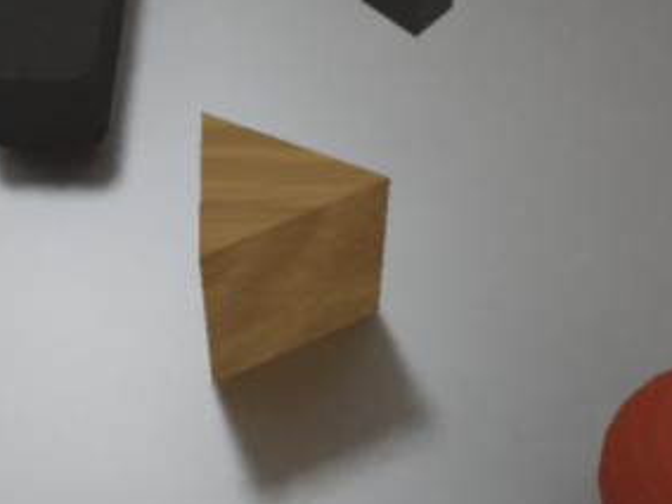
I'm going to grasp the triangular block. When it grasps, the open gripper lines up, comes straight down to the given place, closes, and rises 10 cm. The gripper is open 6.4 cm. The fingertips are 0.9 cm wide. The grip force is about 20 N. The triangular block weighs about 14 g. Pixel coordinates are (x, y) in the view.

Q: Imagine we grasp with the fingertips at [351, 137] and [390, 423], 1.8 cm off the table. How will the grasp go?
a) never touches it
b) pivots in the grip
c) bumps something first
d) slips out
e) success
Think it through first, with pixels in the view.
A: Way in: clear.
The fingers overlap it by 2.6 cm from their tips.
Width at the pads: 0.5 cm
Once gripped, the pads press on it about 25° from head-on.
Weight: about 14 g
Center of mass: [266, 251], 1.8 cm horizontally from the middle of where it's gripped
The pads can hold that.
Answer: e
